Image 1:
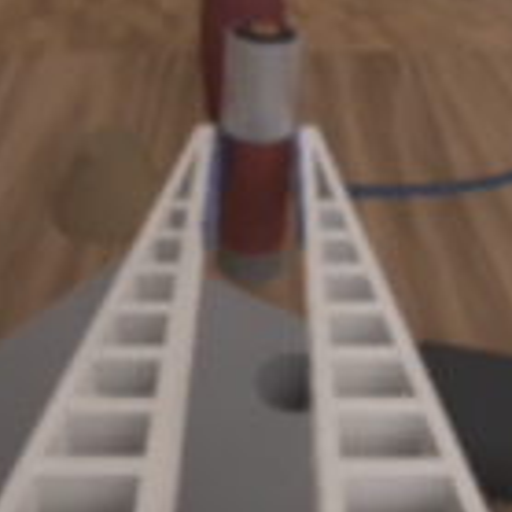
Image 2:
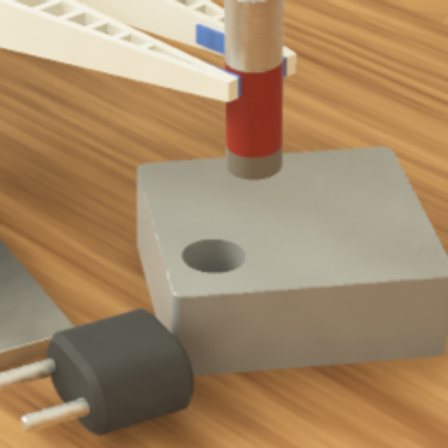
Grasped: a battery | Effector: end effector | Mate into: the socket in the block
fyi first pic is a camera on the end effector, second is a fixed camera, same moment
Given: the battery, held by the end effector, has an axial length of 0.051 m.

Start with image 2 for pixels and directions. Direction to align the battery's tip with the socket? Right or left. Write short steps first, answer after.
Tip at [254, 166], socket at [213, 255]
Gap along the axis ≈ 24.8 mm
Pushed straight in, it lands at [250, 249]
Its miss has a component of 36.2 px right
Scale that way ≈ 3.82 px/mm
Offset = 36.2 / 3.82 = 9.5 mm
Answer: Left
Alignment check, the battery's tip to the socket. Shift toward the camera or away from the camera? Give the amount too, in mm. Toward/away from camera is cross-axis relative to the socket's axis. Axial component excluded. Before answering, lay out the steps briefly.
Image 2: tip at [254, 166], socket at [213, 255]
Image 1: tip at [248, 264], socket at [295, 381]
Let g be the gap along the axis, d the offset away from image 2's camera, and s the offset to the right in image 2
s ≈ 9.5 mm
In image 2 it looks 23.1 mm out along the axis: 0.85 g + 0.53 d - 0.01 s = 23.1
In image 1 it looks 21.2 mm out along the axis: 0.76 g - 0.47 d + 0.45 s = 21.2
Solving: g = 24.8 mm, d = 4.0 mm
Answer: Toward, 4.0 mm
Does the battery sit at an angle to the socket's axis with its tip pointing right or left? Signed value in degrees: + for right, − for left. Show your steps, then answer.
Tip at [254, 166]
30 mm back along its center line: [254, 61]
If it were straight, that would be at [259, 58]
The difference has a component of 5.1 px left
At about 4.09 px/mm, that's 5.1 / 4.09 = 1.2 mm
Its rear end leans asin(1.2 / 30) = 2° that way, so its tip points right
Answer: 2
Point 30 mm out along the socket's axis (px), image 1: [296, 253]
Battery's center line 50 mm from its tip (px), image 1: [264, 32]
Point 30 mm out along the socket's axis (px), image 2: [217, 154]
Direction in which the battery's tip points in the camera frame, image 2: [0.06, 0.78, 0.63]
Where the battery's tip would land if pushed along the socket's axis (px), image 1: [249, 367]
